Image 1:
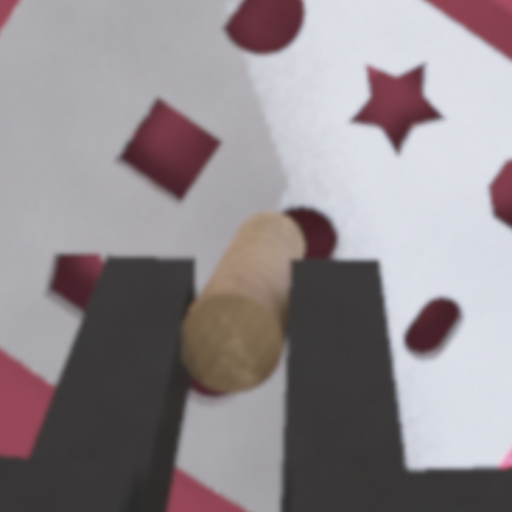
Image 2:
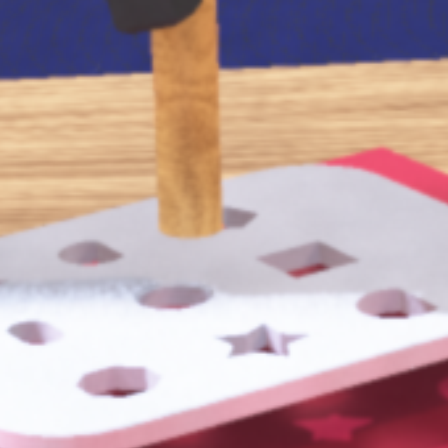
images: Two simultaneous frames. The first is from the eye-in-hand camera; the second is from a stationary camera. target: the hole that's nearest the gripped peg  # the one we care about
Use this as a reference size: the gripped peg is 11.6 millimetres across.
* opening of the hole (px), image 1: (302, 242)
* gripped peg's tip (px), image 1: (268, 246)
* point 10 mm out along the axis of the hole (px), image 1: (301, 255)
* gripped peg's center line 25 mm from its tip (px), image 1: (256, 278)
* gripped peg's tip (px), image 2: (190, 228)
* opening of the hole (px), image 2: (173, 295)
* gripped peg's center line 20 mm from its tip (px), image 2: (187, 120)
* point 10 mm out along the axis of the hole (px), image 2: (169, 242)
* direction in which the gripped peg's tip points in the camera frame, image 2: [0.05, 0.98, 0.21]
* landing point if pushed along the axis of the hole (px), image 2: (195, 285)
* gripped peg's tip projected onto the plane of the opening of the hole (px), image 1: (270, 232)
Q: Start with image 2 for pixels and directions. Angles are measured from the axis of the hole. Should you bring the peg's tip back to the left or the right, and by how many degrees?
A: The right, 2°
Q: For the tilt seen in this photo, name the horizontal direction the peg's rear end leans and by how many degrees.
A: Right, 2°
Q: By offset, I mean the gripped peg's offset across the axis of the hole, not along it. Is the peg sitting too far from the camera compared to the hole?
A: Yes
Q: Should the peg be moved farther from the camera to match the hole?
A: No
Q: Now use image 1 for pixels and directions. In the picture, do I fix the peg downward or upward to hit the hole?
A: Fix it downward in the picture.
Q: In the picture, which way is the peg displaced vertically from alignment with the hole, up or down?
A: Up
